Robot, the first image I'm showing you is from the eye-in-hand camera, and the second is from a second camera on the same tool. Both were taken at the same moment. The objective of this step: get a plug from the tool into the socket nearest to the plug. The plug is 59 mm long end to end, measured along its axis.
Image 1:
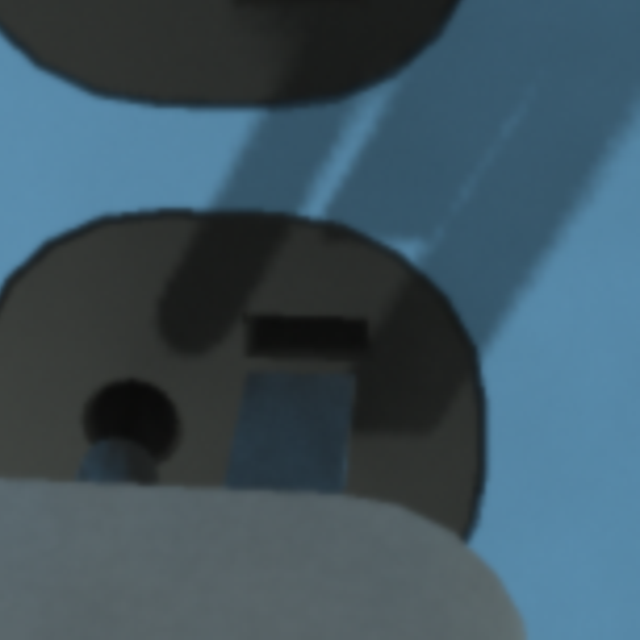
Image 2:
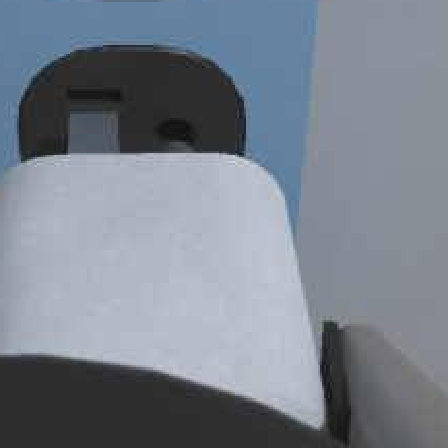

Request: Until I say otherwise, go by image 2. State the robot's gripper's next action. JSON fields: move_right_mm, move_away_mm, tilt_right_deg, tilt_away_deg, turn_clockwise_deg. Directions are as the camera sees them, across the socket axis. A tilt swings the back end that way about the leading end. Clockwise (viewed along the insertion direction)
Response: {"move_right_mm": 0.0, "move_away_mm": 0.1, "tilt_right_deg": 0, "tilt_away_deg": 0, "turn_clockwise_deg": 0}

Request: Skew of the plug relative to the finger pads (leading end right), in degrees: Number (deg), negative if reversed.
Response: -6.8
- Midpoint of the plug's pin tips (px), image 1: (218, 473)
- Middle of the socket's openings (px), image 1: (228, 427)
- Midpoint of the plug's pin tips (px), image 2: (132, 154)
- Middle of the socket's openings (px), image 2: (132, 137)
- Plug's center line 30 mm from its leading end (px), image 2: (137, 299)
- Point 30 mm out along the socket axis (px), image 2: (135, 277)
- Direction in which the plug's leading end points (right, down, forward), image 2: [-0.07, -0.57, 0.82]
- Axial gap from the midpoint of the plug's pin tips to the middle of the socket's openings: 4 mm
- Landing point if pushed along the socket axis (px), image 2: (132, 137)
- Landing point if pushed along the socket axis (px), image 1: (227, 428)
